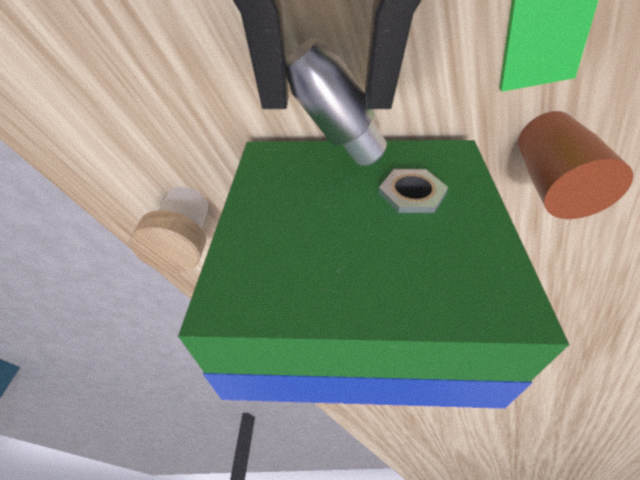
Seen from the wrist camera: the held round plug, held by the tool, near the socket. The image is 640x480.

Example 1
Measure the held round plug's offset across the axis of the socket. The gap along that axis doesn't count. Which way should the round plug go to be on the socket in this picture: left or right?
right

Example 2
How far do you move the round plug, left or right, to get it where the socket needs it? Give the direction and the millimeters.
14.9 mm right

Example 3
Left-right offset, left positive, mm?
14.9 mm

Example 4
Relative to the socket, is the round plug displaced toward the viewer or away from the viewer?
Away from the viewer

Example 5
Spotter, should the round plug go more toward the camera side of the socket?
Yes

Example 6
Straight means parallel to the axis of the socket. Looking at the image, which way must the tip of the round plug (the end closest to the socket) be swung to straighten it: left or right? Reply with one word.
left

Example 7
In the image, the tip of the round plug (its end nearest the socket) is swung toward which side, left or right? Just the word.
right
